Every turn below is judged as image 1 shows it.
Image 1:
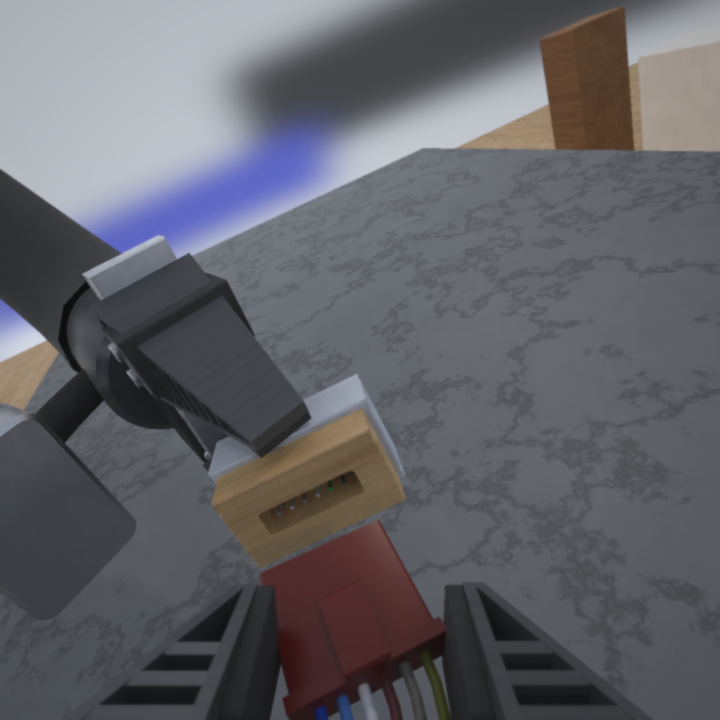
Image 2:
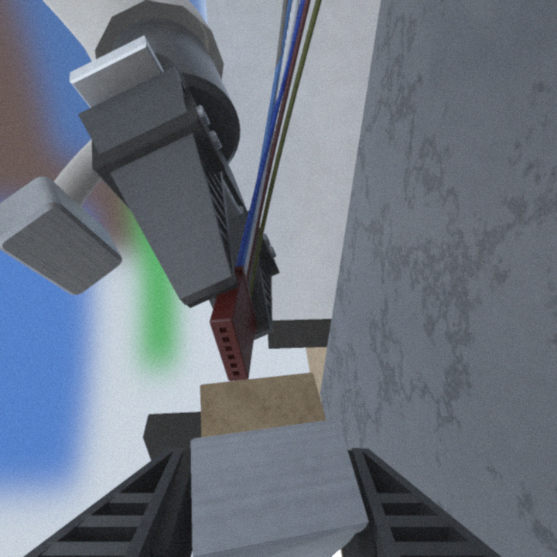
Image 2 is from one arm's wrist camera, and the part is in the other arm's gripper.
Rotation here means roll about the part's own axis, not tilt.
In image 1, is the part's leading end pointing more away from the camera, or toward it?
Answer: away
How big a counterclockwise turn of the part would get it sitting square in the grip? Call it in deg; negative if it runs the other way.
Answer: -9
